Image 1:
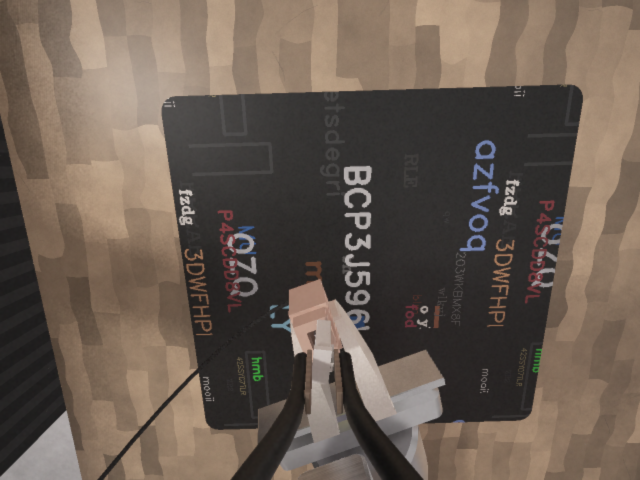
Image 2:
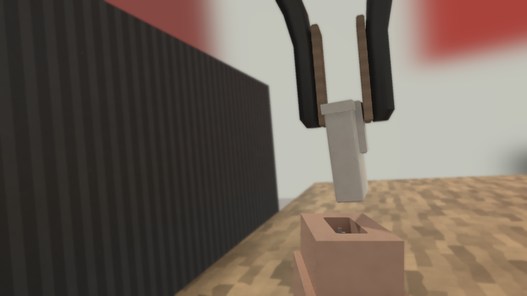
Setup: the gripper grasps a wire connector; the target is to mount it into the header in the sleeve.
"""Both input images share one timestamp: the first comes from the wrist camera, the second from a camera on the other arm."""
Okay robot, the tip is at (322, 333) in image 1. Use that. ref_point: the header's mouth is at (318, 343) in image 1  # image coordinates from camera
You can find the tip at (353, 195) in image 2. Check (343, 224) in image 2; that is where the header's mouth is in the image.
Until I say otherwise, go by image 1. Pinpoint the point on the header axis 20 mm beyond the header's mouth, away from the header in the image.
(322, 374)
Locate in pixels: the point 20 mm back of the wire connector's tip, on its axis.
(321, 367)
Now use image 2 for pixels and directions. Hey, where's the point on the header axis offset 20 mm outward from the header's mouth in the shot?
(343, 122)
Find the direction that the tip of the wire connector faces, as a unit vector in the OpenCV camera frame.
[0.14, 0.99, 0.03]
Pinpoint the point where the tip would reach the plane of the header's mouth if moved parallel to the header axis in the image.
(353, 217)
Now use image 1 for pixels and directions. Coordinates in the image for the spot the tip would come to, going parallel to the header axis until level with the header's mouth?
(321, 327)
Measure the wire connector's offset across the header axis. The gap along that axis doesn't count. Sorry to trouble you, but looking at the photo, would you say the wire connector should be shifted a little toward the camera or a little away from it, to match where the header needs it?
away
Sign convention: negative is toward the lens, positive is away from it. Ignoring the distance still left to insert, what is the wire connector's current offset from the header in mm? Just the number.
-7
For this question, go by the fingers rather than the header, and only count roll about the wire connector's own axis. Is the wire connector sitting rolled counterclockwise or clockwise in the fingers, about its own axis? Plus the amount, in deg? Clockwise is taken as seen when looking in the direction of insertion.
clockwise, 6°
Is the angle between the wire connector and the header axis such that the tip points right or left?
right
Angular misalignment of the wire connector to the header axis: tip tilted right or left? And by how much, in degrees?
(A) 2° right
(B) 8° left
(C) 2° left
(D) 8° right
D
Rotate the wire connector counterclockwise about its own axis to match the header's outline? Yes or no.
yes
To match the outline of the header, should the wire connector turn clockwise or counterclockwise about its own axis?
counterclockwise
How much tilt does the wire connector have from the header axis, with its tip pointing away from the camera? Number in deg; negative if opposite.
-3
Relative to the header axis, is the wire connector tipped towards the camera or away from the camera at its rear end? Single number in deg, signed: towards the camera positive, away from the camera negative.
-3
